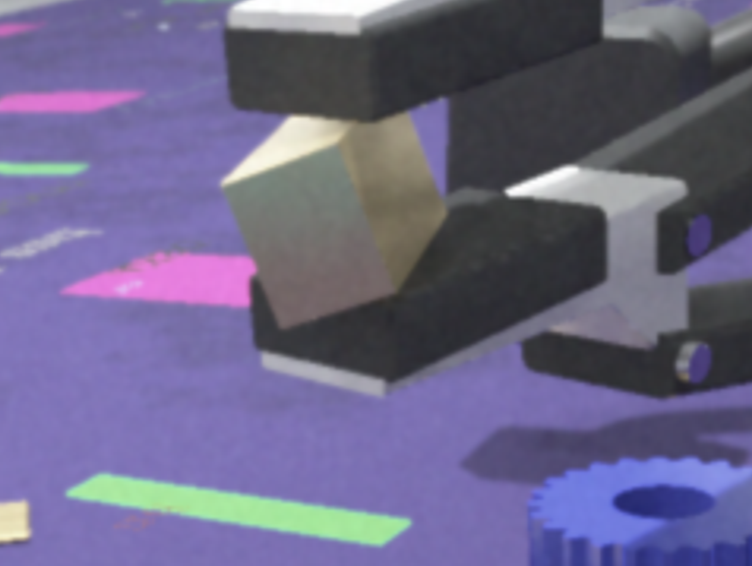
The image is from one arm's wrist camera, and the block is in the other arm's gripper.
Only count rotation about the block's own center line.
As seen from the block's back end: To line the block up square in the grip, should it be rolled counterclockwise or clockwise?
Counterclockwise

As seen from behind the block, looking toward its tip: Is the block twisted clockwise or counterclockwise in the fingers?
Clockwise

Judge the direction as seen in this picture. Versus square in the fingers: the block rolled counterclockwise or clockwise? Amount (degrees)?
Counterclockwise, 17°
